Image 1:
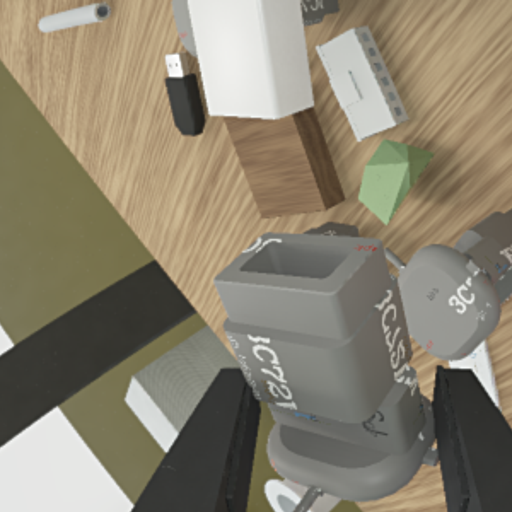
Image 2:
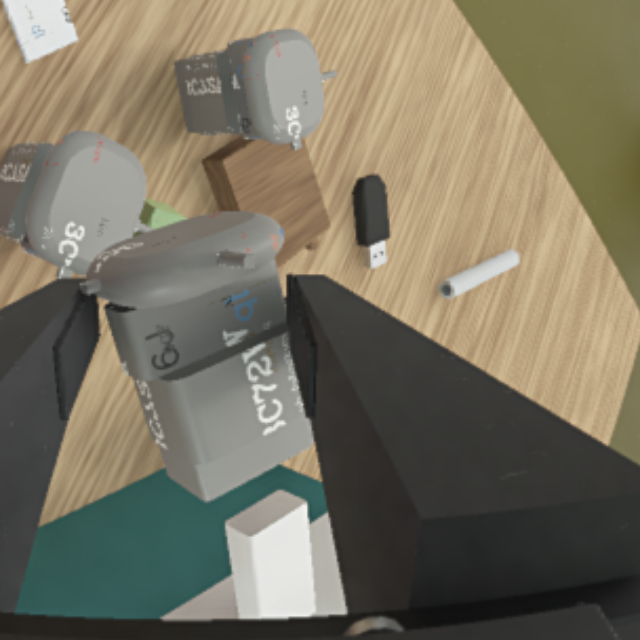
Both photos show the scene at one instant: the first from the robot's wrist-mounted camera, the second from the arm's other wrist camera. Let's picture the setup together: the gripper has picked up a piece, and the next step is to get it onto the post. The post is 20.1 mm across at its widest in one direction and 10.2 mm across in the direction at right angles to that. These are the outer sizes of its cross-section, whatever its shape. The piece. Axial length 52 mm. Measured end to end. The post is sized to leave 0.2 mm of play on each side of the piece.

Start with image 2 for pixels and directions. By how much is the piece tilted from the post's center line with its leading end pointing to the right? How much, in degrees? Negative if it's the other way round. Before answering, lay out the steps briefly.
Leading end at [240, 461]
50 mm back along its center line: [180, 243]
If it were straight, that would be at [211, 239]
The difference has a component of 31.9 px to the left
At about 5.03 px/mm, that's 31.9 / 5.03 = 6.3 mm
Its back end leans asin(6.3 / 50) = 7° that way, so its leading end points to the right
=> 7
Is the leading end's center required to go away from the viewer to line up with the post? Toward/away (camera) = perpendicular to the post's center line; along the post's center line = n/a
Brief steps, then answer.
Image 2: leading end at [240, 461], post at [266, 512]
Image 1: leading end at [294, 258], post at [259, 109]
Let g be the gap along the axis, d the offset away from image 2's camera, and s the offset to the right in image 2
s ≈ -4.6 mm
In image 2 it looks 11.9 mm out along the axis: 0.83 g + 0.56 d + 0.01 s = 11.9
In image 1 it looks 28.3 mm out along the axis: 0.98 g - 0.21 d - 0.04 s = 28.3
Solving: g = 25.2 mm, d = -16.1 mm
=> yes
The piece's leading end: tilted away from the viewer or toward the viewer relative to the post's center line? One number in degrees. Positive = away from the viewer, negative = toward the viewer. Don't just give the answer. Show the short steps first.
If it were straight, the piece would be seen about 60° from end-on
It's seen about 63° from end-on
Its back end leans 63 - 60 = 3° away from the viewer, so its leading end points toward the viewer
=> -3
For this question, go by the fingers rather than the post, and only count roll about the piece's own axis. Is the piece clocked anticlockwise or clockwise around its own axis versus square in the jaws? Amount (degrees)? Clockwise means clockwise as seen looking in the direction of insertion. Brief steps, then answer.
Across its leading end, its midline runs from [185, 489] to [291, 434]
Square in the fingers, that would run from [177, 474] to [303, 446]
So it's rolled about 30° anticlockwise
=> 30 degrees anticlockwise
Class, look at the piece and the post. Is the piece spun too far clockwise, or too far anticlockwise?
clockwise
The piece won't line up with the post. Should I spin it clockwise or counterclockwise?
Spin it 10° counterclockwise.
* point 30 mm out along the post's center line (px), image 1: [283, 245]
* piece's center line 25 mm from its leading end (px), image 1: [328, 361]
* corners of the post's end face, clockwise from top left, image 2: [222, 522], [280, 489], [308, 501], [250, 537]
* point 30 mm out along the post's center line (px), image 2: [253, 407]
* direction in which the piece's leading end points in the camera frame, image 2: [0.24, 0.95, 0.18]
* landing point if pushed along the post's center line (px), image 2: [252, 552]
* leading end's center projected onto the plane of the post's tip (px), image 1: [273, 128]
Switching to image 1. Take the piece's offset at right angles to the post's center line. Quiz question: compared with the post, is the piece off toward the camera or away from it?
Toward it
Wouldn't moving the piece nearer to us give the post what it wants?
No
